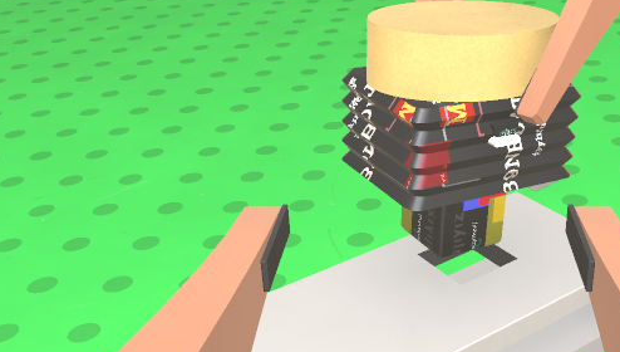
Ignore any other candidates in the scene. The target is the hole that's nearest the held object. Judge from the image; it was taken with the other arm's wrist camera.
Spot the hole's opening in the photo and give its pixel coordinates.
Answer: (467, 256)
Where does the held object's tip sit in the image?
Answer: (450, 235)
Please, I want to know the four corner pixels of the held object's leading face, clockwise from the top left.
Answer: (403, 228), (459, 215), (498, 242), (440, 258)
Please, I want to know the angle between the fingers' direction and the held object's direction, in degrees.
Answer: 40°
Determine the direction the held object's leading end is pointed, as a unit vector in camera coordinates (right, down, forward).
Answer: [-0.05, 0.89, 0.45]
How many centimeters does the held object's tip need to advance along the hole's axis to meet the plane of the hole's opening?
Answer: 0.96 cm
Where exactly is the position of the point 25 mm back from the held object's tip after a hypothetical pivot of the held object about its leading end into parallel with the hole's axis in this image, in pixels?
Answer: (447, 164)
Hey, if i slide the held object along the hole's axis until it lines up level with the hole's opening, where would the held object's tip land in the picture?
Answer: (451, 261)
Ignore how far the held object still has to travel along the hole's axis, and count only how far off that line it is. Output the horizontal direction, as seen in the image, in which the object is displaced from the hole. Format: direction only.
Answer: left
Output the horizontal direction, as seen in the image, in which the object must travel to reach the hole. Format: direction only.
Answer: right
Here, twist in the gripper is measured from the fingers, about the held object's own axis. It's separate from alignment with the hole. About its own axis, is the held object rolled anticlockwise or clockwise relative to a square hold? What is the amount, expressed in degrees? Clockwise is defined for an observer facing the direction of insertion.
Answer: clockwise, 13°
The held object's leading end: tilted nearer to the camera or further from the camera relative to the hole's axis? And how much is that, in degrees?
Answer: nearer, 3°
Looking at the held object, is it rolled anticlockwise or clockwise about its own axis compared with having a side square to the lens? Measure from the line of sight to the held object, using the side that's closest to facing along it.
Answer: anticlockwise
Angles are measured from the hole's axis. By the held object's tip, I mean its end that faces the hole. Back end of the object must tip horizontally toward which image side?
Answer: Left
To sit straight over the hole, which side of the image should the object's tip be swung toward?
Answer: Right
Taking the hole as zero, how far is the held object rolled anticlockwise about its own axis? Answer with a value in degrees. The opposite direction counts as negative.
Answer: -4
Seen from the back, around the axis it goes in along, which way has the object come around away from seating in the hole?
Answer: Clockwise
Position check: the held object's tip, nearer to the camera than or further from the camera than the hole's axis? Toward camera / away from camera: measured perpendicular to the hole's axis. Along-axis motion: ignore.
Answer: nearer
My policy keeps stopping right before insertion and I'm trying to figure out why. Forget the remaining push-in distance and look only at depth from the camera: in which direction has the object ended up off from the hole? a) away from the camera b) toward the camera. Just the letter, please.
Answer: b
